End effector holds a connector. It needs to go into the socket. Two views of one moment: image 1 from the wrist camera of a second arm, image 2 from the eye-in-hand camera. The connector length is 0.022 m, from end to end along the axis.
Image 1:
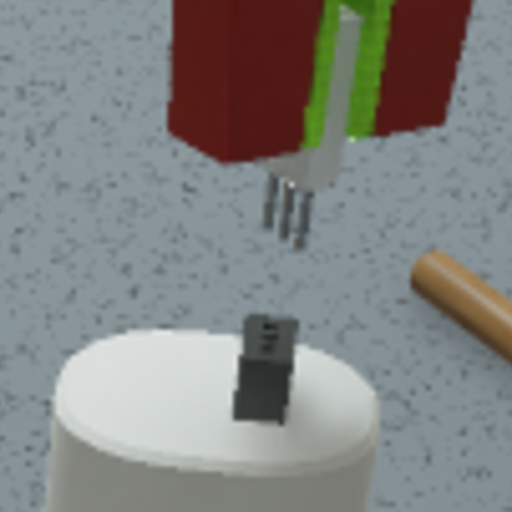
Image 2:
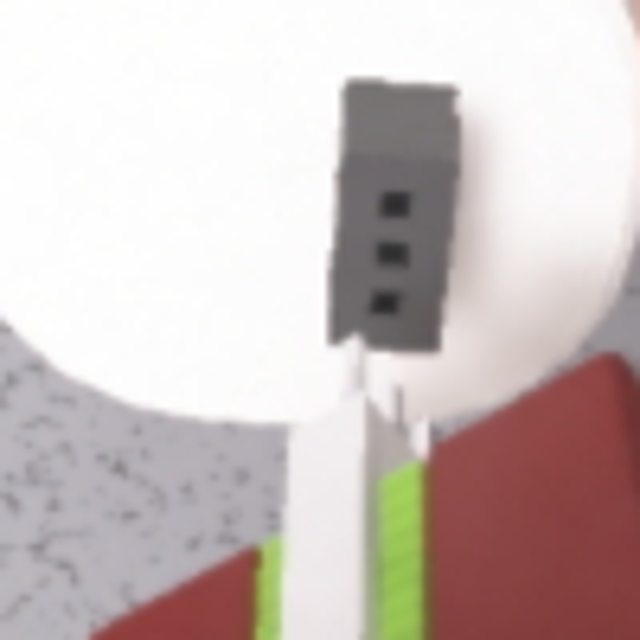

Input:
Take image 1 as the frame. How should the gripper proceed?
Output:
Twist the connector 39 degrees clockwise, as seen from its tail end. Then guide it straight in.
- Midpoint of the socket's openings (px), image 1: (269, 337)
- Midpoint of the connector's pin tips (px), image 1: (283, 239)
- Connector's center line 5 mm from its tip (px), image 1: (290, 188)
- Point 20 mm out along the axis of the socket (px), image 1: (297, 133)
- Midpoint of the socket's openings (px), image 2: (391, 256)
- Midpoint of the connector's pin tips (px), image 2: (390, 387)
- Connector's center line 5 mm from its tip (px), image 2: (390, 459)
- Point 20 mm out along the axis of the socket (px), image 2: (389, 539)
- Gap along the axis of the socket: 10 mm
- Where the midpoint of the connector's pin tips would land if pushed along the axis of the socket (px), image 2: (391, 256)
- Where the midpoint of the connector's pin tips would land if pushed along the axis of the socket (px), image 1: (269, 337)
